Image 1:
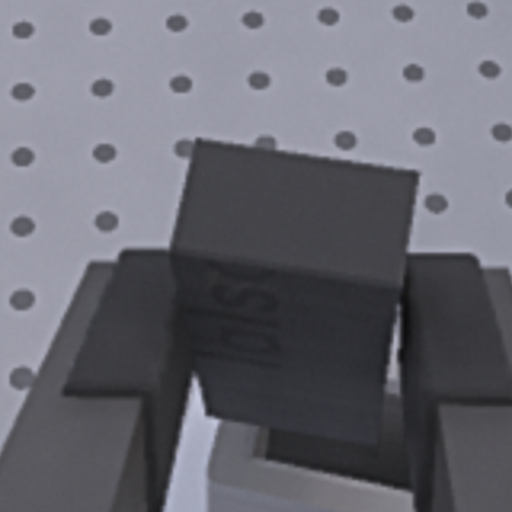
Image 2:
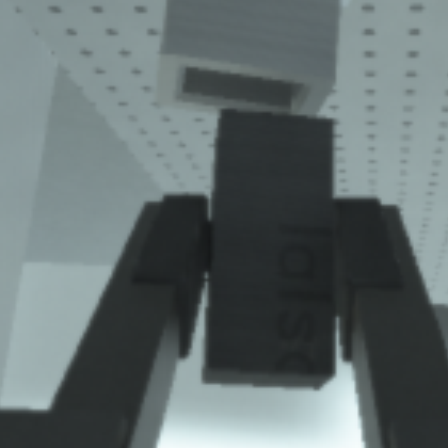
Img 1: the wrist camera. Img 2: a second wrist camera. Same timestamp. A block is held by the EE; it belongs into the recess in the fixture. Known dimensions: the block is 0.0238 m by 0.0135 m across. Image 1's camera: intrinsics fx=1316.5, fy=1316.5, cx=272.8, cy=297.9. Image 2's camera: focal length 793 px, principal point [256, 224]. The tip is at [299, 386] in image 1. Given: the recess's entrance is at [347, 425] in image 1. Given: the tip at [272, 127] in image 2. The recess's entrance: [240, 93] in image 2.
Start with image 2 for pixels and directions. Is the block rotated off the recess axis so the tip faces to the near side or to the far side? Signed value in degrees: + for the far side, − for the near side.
6
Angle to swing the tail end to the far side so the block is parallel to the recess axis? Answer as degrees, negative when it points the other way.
6
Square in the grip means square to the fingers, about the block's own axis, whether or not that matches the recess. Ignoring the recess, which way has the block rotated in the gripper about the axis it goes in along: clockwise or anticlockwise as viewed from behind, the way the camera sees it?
clockwise
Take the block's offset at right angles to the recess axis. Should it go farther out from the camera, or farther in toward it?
Farther in toward the camera, 2.4 mm.
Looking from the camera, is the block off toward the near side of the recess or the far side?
Far side
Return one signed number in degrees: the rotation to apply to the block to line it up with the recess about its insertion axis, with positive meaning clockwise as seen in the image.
2
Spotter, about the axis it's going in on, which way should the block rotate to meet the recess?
Clockwise
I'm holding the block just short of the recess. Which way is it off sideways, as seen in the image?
Right.
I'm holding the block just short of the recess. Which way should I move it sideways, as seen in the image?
Left.
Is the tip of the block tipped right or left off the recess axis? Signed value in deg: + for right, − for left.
-3
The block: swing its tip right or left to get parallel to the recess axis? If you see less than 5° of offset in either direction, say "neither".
neither
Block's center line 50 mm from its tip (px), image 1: [296, 227]
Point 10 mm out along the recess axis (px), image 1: [353, 396]
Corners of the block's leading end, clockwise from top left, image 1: [228, 332], [386, 358], [373, 443], [210, 415]
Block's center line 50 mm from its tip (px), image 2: [266, 359]
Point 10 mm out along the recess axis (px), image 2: [236, 136]
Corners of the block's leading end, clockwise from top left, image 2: [222, 108], [331, 118], [319, 145], [217, 136]
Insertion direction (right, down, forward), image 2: [0.08, -0.96, 0.27]
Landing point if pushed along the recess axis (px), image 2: [274, 101]
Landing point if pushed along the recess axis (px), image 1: [297, 404]
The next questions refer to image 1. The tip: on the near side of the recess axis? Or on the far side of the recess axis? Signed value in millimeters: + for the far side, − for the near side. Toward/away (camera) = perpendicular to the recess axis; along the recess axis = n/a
1.9
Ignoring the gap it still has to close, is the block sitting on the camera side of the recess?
No
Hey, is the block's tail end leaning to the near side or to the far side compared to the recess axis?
Near side
